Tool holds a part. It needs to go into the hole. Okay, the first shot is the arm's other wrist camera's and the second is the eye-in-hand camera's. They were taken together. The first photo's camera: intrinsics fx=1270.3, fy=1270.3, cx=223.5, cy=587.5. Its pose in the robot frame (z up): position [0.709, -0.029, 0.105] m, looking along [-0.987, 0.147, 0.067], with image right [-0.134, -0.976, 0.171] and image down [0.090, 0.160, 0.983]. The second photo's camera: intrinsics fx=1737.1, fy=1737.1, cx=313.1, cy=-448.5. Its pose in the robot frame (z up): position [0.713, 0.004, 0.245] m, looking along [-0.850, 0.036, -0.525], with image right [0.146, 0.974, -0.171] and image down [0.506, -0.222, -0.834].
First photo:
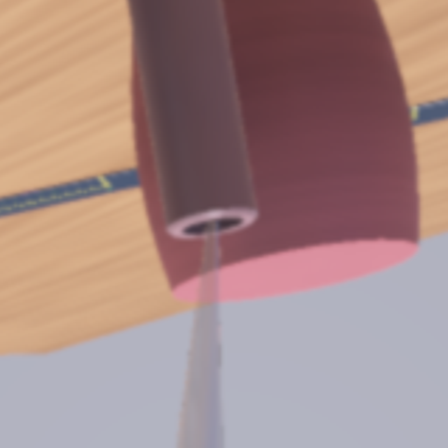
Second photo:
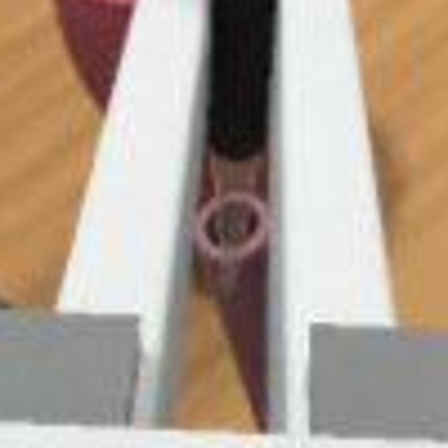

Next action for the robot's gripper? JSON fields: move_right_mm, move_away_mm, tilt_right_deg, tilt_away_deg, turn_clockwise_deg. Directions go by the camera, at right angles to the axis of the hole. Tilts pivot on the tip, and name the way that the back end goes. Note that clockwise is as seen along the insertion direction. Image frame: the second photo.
{"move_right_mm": 2.6, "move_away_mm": 9.3, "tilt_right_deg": -12, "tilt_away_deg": 7, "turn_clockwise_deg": 0}

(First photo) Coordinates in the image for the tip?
(213, 221)

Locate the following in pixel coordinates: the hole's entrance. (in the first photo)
(212, 226)

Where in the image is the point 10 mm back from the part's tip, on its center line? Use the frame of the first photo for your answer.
(206, 330)

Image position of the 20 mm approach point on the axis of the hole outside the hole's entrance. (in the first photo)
(247, 426)

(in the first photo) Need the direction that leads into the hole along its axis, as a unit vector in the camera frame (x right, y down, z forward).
[-0.17, -0.98, -0.07]

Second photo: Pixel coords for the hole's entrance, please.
(231, 224)

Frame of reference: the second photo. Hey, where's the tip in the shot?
(228, 290)

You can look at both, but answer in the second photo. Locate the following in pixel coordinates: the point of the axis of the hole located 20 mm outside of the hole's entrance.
(195, 108)

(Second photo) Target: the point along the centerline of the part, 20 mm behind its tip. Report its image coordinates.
(234, 179)

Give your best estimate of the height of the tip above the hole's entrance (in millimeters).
1.6 mm

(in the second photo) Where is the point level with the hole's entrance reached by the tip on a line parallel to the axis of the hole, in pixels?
(230, 299)

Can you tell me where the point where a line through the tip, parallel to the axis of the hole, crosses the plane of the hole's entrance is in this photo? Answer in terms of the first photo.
(209, 203)
